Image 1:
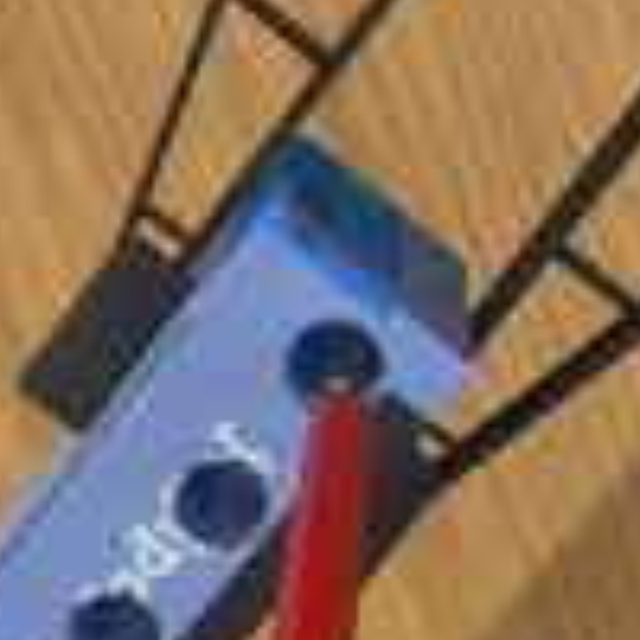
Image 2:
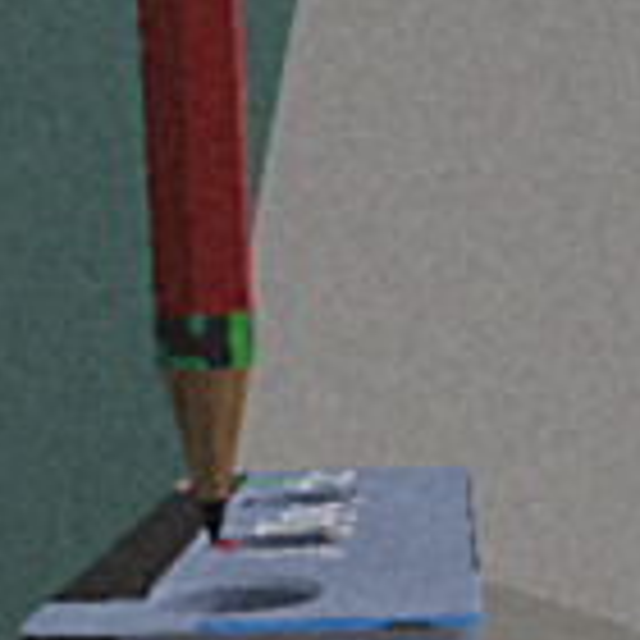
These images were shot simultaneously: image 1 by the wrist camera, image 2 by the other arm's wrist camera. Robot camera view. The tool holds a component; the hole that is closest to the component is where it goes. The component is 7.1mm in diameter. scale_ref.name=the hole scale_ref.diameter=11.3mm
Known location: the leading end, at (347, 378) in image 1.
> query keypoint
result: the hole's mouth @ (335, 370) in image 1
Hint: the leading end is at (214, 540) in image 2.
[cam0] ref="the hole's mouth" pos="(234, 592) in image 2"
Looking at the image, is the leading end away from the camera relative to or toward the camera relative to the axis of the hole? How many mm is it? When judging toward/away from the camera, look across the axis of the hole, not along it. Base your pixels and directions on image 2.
1.1 mm toward
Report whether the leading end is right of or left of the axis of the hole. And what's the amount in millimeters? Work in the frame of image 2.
1.2 mm left
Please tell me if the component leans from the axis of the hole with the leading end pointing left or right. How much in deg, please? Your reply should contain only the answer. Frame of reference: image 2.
0°
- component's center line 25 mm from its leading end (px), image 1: (338, 448)
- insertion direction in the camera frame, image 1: [0.01, -0.40, 0.92]
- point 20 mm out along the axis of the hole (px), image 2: (221, 302)
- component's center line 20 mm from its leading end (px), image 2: (200, 242)
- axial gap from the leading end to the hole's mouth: 4.0 mm
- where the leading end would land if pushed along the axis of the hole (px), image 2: (217, 597)
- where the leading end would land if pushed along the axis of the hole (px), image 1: (348, 367)
